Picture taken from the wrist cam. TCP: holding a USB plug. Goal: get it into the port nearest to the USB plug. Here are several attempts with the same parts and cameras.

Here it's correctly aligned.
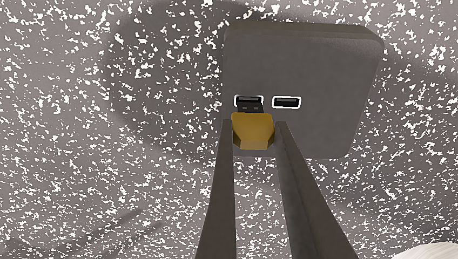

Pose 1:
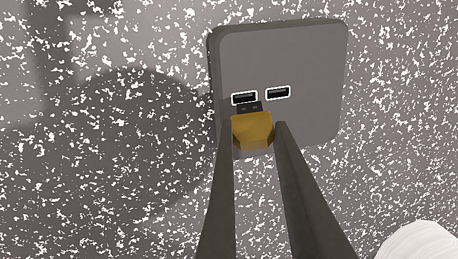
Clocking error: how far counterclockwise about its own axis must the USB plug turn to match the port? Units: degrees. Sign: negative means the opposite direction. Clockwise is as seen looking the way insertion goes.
-7
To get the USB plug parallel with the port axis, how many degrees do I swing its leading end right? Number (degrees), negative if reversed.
-15
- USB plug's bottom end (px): (249, 106)
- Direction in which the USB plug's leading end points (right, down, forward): [-0.01, -0.56, 0.83]

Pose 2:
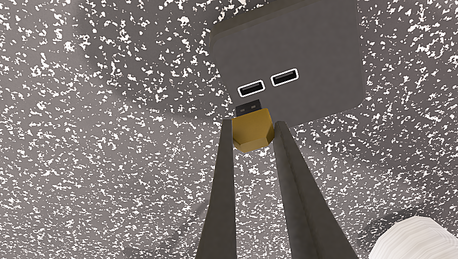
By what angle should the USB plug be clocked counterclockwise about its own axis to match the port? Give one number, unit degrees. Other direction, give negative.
1
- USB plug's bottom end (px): (248, 106)
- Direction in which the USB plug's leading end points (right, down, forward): [-0.03, -0.55, 0.83]
